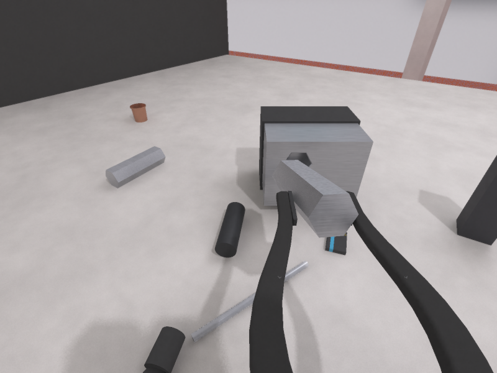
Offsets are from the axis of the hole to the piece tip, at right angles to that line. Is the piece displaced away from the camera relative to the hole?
No
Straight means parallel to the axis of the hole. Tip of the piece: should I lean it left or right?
Right.
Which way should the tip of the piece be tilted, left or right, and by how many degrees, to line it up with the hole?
Right, 14 degrees
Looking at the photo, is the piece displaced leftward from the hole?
Yes
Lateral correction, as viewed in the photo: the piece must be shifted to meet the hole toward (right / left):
Right
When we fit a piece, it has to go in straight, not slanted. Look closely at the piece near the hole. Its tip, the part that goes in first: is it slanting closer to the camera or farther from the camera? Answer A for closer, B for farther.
B
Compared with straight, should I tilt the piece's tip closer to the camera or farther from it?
Closer to the camera.
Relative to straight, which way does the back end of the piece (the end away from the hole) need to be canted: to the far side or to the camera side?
Far side
